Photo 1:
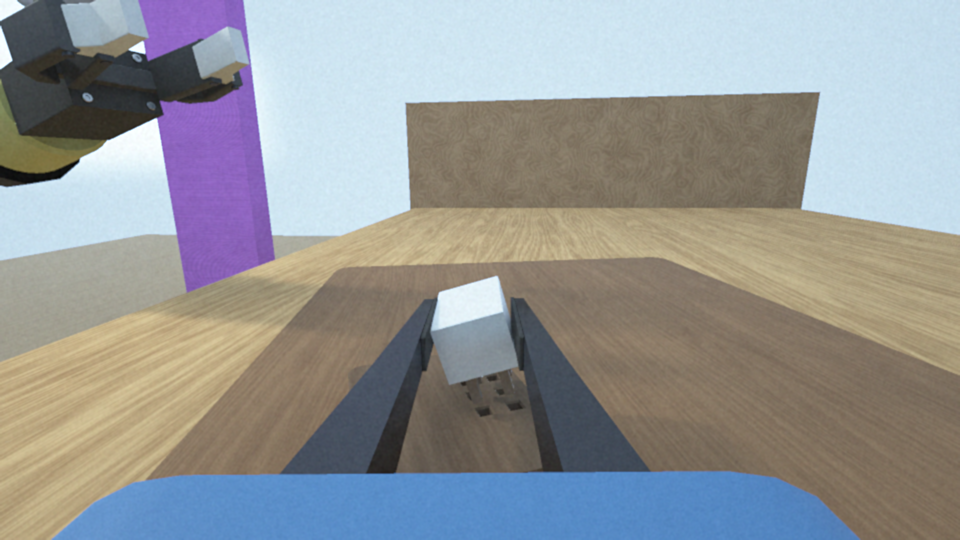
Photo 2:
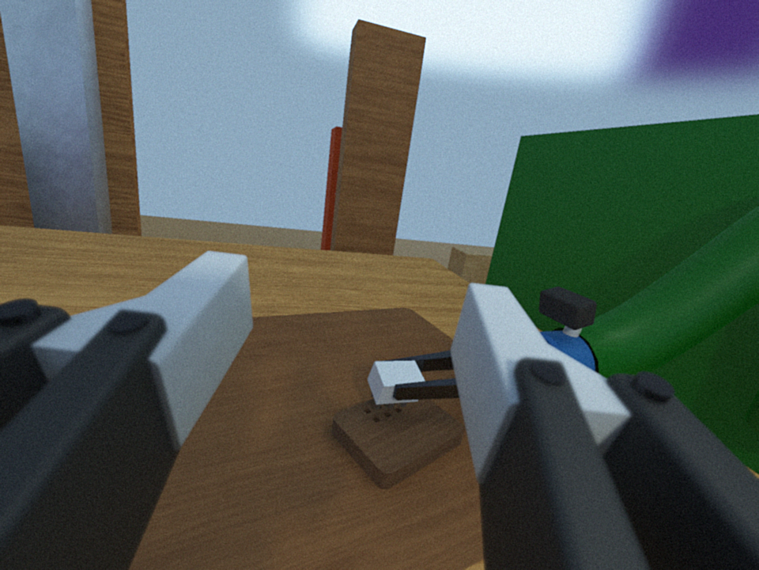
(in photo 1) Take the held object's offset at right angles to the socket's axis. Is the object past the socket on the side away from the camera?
No

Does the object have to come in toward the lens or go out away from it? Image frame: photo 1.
out

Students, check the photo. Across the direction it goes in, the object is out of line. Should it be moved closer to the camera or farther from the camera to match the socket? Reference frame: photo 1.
Farther

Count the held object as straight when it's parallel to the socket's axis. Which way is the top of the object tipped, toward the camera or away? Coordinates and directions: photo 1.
toward

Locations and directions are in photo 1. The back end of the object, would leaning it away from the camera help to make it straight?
Yes

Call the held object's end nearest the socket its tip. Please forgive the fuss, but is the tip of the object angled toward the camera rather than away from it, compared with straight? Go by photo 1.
No

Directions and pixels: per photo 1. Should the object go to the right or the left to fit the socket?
It should go to the left.

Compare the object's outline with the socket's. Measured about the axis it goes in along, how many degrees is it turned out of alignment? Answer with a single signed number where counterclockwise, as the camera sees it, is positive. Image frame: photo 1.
-18 degrees

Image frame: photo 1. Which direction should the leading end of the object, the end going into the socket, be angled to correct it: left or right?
left
